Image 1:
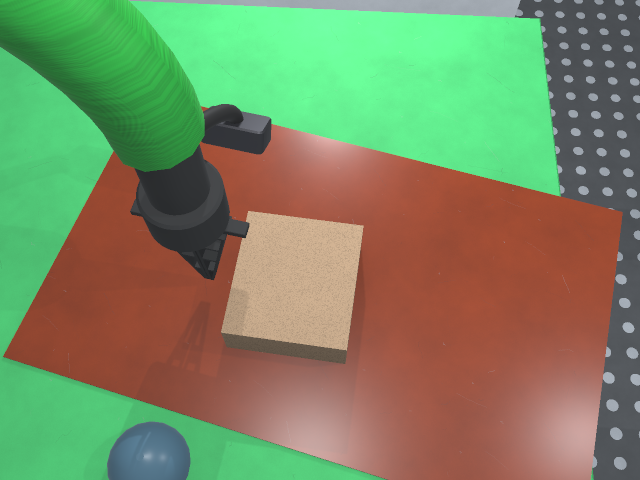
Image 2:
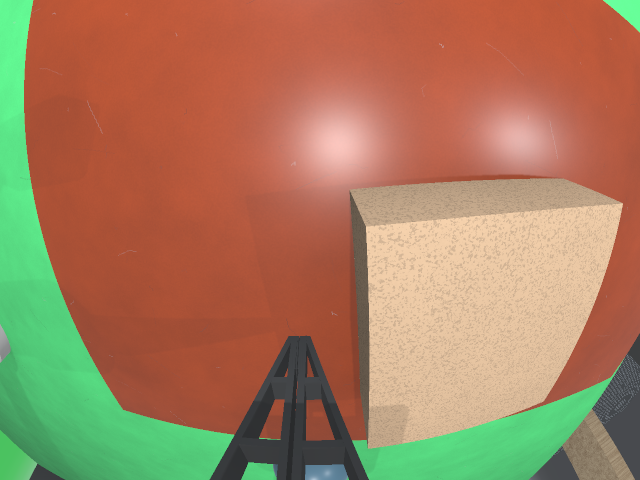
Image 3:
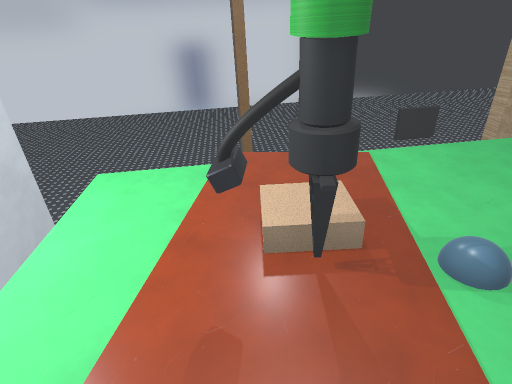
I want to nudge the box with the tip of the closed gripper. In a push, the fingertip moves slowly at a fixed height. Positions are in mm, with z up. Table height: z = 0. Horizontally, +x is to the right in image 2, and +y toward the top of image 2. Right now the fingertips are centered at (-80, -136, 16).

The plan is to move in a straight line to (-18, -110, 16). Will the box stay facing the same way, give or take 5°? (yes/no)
no

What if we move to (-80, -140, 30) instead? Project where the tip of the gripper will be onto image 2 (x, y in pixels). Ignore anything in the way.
(298, 372)
